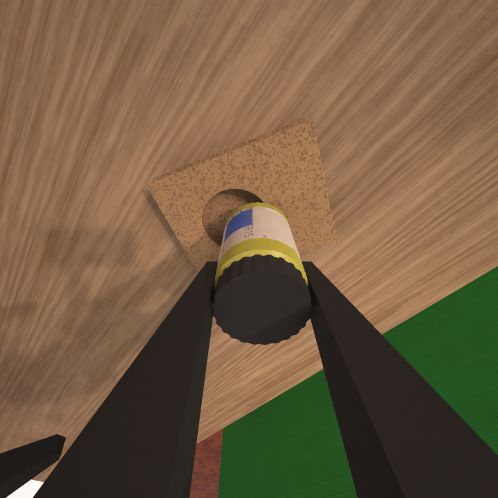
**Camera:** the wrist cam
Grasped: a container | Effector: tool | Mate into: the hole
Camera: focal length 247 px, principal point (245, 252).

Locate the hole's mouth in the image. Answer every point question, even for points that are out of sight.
(235, 221)
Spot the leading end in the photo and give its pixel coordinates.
(256, 232)
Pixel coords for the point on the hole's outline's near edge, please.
(235, 188)
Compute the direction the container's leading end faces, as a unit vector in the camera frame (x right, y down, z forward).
[0.01, -0.51, 0.86]
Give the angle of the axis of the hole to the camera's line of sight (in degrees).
26 deg
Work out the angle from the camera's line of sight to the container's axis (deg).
26 deg
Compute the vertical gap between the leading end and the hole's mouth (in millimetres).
3.2 mm
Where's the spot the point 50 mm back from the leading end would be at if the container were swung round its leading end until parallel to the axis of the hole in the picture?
(259, 278)
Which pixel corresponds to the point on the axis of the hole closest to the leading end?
(235, 223)
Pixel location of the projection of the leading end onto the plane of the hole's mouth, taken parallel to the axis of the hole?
(256, 230)
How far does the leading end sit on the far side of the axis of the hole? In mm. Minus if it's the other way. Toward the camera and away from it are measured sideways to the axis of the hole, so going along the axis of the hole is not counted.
+6.3
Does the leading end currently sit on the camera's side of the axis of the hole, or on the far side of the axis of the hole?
Far side
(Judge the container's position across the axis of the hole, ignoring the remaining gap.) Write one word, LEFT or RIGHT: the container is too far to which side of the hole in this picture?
RIGHT
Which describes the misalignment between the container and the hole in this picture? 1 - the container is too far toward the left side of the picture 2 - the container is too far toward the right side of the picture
2
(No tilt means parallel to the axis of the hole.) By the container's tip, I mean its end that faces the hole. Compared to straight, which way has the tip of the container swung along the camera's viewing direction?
Away from the camera
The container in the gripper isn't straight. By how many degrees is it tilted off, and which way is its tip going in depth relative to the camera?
2°, tip away from the camera
